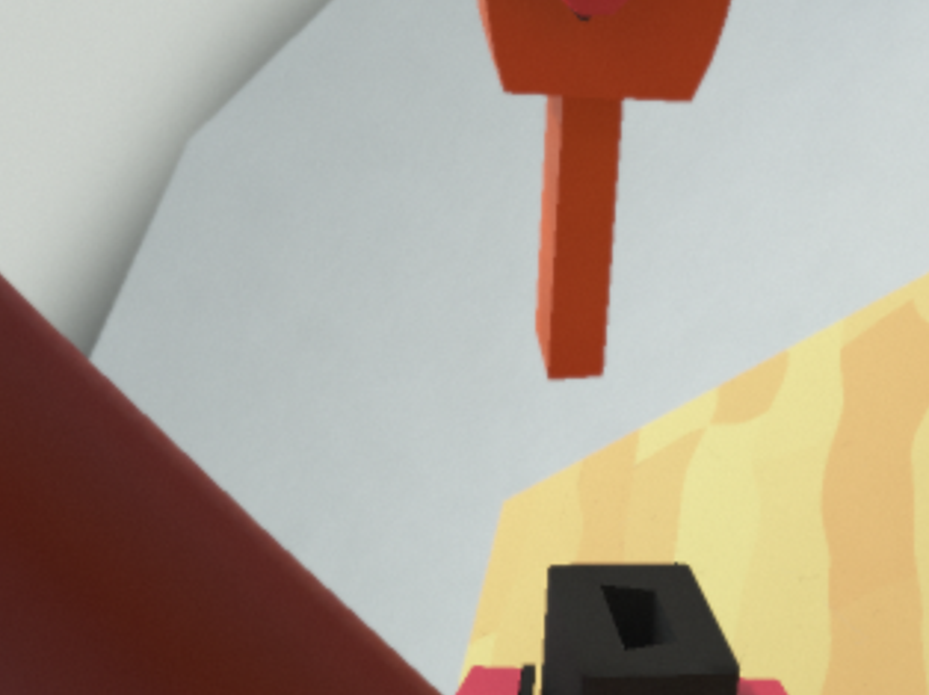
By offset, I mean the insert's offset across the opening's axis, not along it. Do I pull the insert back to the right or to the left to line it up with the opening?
right
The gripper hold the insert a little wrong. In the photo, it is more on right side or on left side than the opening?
Left side
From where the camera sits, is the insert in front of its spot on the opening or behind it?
in front
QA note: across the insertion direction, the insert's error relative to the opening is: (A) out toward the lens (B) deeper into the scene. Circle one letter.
A
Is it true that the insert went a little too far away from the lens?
No
